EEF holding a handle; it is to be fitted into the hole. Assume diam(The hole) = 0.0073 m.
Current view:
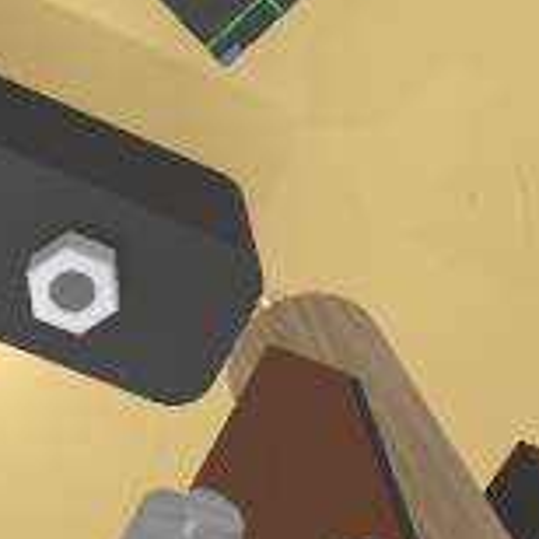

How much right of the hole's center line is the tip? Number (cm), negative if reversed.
+3.2

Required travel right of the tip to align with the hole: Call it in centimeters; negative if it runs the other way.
-3.2

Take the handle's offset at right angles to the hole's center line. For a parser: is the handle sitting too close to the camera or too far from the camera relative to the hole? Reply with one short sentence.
It is too far from the camera.

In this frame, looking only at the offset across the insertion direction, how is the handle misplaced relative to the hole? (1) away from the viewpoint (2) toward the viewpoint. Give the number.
1

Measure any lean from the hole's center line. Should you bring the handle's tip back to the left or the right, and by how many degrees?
The right, 6°

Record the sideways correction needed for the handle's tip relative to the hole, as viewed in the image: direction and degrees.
Right, 6°

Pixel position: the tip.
(274, 306)

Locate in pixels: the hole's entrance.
(72, 292)

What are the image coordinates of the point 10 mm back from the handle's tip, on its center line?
(288, 333)

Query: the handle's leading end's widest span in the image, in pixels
37

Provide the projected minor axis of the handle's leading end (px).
32

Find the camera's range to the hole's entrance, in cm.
16.6 cm

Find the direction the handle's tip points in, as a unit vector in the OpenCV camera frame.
[-0.11, -0.38, 0.92]

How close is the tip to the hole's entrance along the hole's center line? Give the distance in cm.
0.2 cm

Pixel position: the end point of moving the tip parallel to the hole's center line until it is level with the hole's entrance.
(272, 299)

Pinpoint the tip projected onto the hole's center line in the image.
(71, 299)
